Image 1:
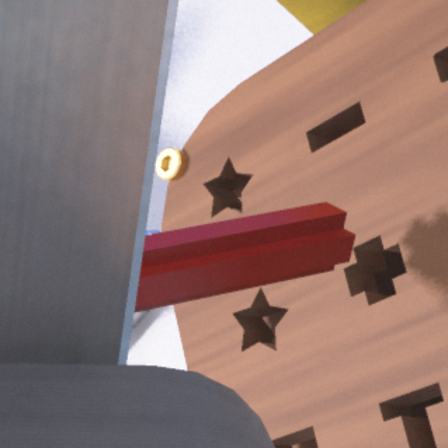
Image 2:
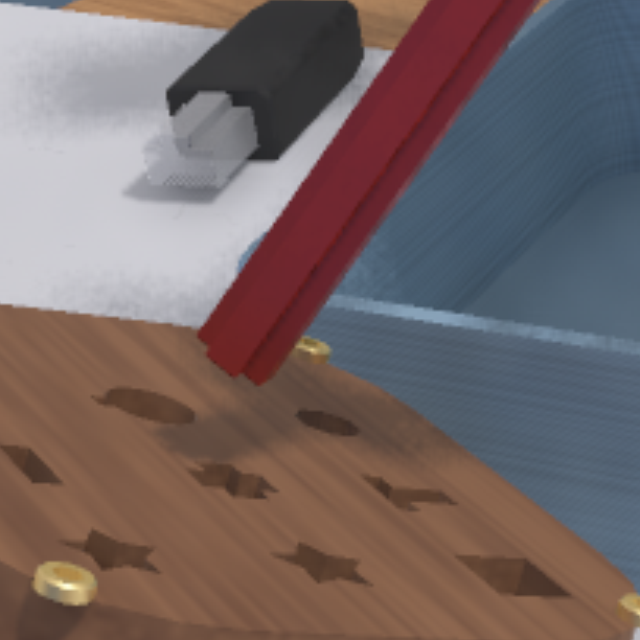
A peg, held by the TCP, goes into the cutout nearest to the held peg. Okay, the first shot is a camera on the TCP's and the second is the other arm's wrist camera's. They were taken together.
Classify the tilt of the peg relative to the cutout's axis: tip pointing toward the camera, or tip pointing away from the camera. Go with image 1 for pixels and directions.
Toward

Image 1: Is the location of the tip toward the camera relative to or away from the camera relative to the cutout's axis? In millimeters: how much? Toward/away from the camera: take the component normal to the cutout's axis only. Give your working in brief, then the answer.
Image 1: tip at (331, 235), cutout at (374, 270)
Image 2: tip at (233, 358), cutout at (232, 480)
Let g be the gap along the axis, d the offset away from image 1's camera, and s the offset downward in image 1
s ≈ -3.0 mm
In image 1 it looks 5.4 mm out along the axis: 0.57 g + 0.82 d + 0.01 s = 5.4
In image 2 it looks 10.2 mm out along the axis: 0.95 g - 0.31 d - 0.01 s = 10.2
Solving: g = 10.5 mm, d = -0.7 mm
=> Toward, 0.7 mm

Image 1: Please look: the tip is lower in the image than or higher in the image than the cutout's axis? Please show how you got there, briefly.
Tip at (331, 235), cutout at (374, 270)
Gap along the axis ≈ 10.5 mm
Pushed straight in, it lands at (386, 247)
Its miss has a component of 25.0 px up in the image
Scale that way ≈ 8.46 px/mm
Offset = 25.0 / 8.46 = 3.0 mm
=> Higher
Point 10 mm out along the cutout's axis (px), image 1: (322, 260)
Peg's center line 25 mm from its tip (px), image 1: (151, 271)
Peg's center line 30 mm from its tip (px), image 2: (421, 90)
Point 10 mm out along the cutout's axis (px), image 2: (263, 375)
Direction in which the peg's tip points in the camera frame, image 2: [-0.56, 0.78, 0.27]
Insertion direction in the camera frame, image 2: [-0.29, 0.95, 0.16]
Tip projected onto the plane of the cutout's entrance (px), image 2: (201, 468)

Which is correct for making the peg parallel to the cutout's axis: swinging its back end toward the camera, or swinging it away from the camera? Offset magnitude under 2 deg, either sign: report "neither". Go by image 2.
Away
